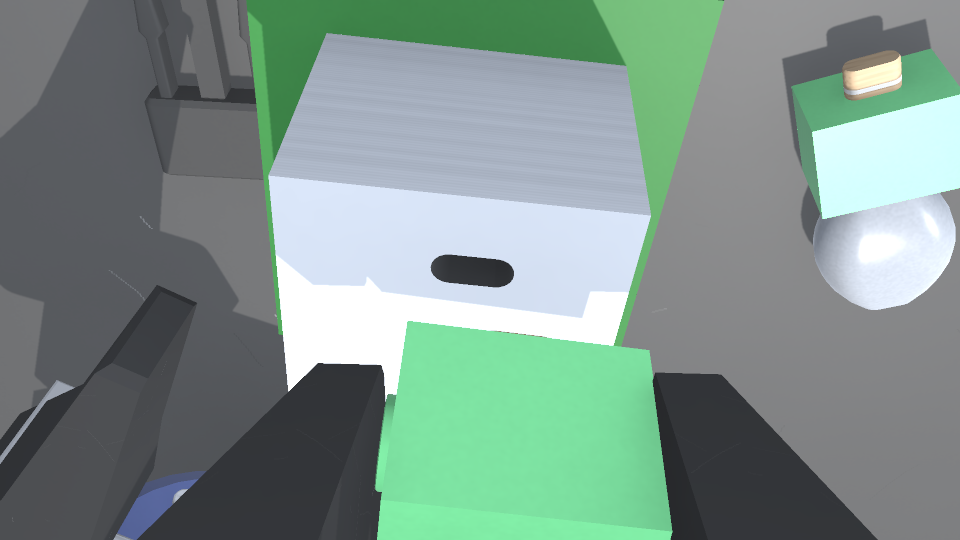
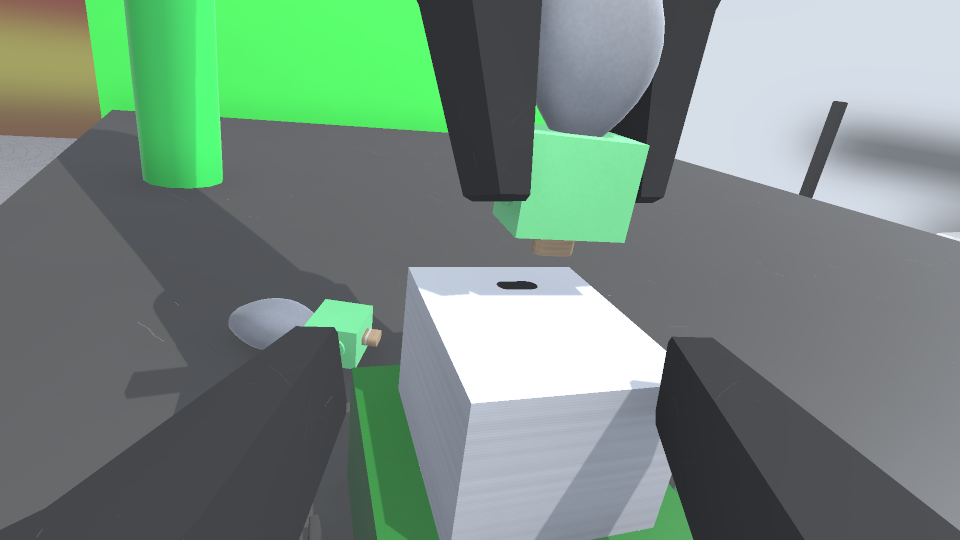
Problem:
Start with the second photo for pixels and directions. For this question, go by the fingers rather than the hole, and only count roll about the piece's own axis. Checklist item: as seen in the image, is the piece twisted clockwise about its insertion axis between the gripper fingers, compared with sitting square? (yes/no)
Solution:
Yes
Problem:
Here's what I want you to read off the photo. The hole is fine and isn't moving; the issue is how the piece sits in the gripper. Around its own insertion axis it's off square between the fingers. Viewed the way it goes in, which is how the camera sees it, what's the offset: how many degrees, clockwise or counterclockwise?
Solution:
8 degrees clockwise
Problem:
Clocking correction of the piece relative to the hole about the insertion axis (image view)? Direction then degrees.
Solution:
CCW 2 deg
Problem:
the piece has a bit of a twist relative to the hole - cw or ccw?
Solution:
cw
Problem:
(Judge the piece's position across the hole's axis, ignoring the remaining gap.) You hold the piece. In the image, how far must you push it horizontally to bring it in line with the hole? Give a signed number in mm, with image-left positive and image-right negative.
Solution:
+6.0 mm
